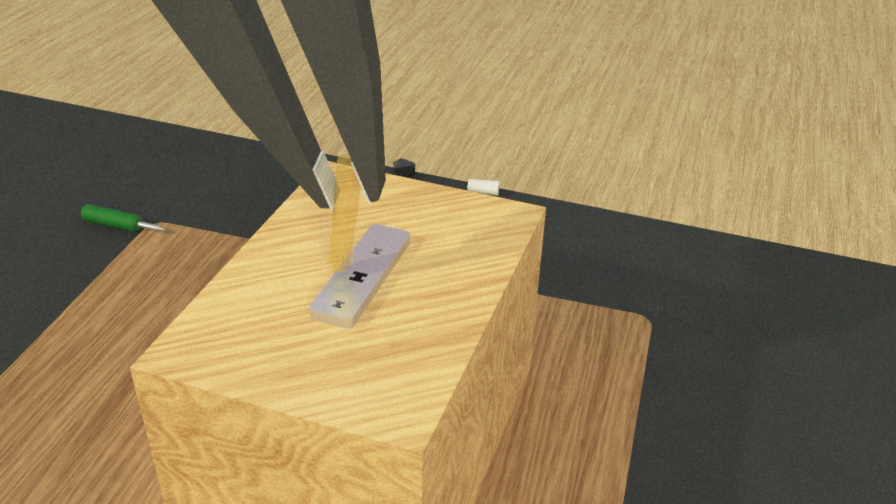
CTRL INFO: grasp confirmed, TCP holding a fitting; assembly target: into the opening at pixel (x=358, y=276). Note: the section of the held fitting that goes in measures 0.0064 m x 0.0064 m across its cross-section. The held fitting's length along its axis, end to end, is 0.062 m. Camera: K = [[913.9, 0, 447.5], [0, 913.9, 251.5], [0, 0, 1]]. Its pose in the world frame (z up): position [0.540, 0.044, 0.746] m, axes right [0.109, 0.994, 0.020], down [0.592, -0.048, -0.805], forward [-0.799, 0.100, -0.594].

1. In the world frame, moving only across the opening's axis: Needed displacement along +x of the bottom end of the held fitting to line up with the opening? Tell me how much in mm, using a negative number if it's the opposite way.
3.9
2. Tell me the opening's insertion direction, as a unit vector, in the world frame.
[0.00, 0.00, -1.00]
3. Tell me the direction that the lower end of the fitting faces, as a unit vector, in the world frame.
[-0.05, -0.12, -0.99]
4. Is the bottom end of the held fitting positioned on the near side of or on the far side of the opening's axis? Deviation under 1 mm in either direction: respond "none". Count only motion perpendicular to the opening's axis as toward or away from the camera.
Far side
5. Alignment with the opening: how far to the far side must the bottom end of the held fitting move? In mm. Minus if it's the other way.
-4.0
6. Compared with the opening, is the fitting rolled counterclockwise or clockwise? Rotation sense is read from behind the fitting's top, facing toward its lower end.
Counterclockwise
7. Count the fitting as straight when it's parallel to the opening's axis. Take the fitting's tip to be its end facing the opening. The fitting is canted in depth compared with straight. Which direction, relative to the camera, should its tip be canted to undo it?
Toward the camera
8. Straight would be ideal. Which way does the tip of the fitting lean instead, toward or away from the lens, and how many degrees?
Away from the lens, 2.8°
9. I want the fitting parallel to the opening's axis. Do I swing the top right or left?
Left
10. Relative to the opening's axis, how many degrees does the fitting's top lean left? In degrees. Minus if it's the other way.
-7.1
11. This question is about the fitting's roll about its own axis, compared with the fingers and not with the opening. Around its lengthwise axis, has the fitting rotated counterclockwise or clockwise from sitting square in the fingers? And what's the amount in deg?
Hard to tell from this view: somewhere between 7.0 degrees counterclockwise and 36.0 degrees counterclockwise. A closer look or another angle would help.
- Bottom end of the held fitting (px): (339, 268)
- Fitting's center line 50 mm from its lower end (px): (348, 183)
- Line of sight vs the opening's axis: 52.1 degrees
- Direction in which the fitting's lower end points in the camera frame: [-0.15, 0.78, 0.61]
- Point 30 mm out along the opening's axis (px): (355, 226)
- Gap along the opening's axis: 2.8 mm
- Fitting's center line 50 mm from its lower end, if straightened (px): (334, 180)
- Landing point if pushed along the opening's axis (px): (339, 272)
